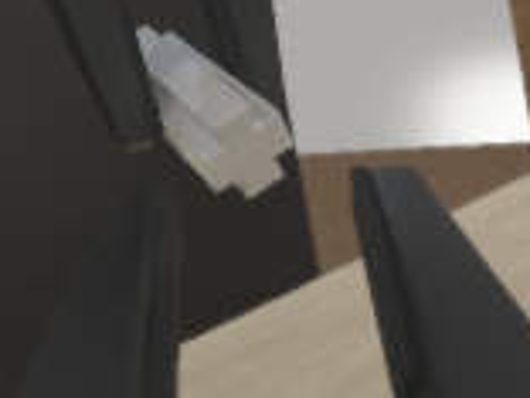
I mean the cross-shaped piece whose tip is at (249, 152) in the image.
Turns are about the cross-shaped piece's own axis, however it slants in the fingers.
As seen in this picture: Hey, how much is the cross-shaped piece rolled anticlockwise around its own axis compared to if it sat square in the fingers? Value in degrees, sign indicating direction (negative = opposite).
20
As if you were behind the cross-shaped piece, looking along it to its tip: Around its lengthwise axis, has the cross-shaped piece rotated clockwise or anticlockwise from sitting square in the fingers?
Clockwise
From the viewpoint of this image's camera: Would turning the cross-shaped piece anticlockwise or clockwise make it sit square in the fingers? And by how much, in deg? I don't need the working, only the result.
20° clockwise
